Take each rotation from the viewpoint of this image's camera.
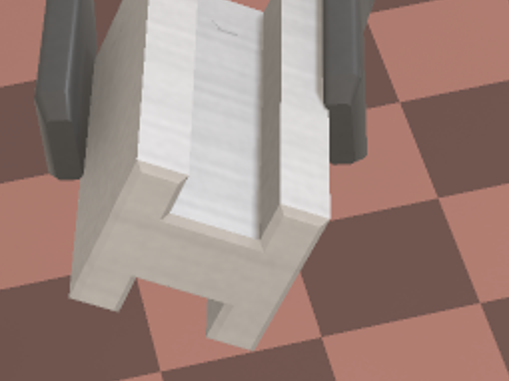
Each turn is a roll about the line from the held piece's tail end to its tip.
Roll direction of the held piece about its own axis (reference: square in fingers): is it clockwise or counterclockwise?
Clockwise

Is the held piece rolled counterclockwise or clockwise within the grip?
Clockwise
